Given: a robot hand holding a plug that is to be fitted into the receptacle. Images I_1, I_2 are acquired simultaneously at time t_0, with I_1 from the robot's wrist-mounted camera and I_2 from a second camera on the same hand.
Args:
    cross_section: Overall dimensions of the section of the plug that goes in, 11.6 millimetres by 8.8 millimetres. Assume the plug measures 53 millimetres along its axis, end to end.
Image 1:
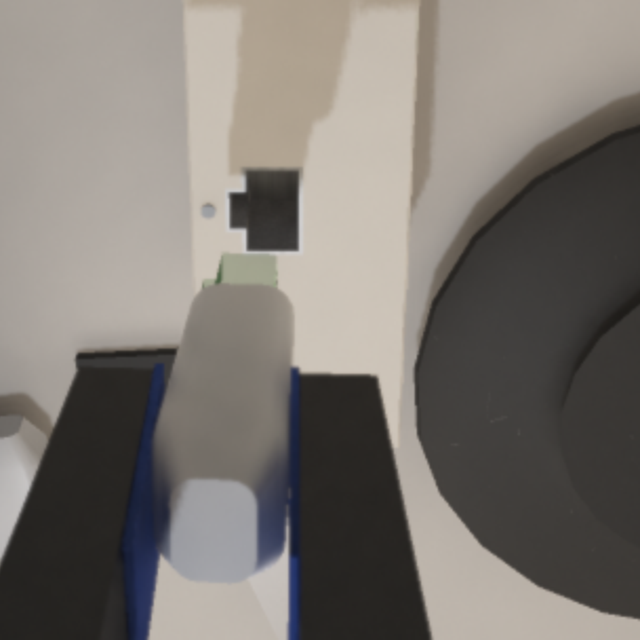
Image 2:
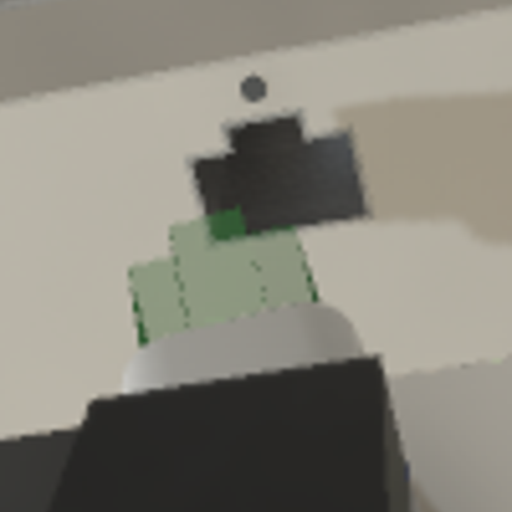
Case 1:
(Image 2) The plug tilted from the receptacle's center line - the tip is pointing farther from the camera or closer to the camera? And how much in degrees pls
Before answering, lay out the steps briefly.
Tip at (221, 286)
10 mm back along its center line: (238, 356)
If it were straight, that would be at (208, 365)
The difference has a component of 11.7 px closer to the camera
At about 13.38 px/mm, that's 11.7 / 13.38 = 0.9 mm
Its rear end leans asin(0.9 / 10) = 5° that way, so its tip points farther from the camera
So: 5 degrees farther
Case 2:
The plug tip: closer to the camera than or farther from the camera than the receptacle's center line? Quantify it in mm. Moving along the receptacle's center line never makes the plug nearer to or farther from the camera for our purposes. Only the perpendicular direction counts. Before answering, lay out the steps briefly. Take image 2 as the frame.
Image 2: tip at (221, 286), receptacle at (279, 188)
Image 1: tip at (249, 298), receptacle at (272, 211)
Let g be the gap along the axis, d the offset away from image 2's camera, and s the offset to the right in image 2
s ≈ -3.1 mm
In image 2 it looks 7.1 mm out along the axis: 0.47 g + 0.88 d + 0.02 s = 7.1
In image 1 it looks -2.3 mm across the axis (right is positive): 0.95 d + 0.31 s = -2.3
Solving: g = 17.9 mm, d = -1.4 mm
So: 1.4 mm closer
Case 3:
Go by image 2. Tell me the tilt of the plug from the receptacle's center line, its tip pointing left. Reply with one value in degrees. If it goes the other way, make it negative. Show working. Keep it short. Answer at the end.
Tip at (221, 286)
10 mm back along its center line: (238, 356)
If it were straight, that would be at (208, 365)
The difference has a component of 28.4 px right
At about 15.71 px/mm, that's 28.4 / 15.71 = 1.8 mm
Its rear end leans asin(1.8 / 10) = 10° that way, so its tip points left
So: 10
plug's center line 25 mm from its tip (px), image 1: (236, 385)
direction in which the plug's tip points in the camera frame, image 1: [0.11, -0.22, 0.97]
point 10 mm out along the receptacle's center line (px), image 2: (271, 253)
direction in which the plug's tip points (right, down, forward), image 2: [-0.10, -0.35, 0.93]
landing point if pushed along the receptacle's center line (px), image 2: (241, 165)
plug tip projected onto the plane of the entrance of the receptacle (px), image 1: (254, 226)
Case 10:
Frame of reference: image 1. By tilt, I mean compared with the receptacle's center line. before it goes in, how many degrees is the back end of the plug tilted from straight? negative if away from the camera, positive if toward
+11°
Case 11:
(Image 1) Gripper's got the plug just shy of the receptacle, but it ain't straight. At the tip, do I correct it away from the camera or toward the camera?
Toward
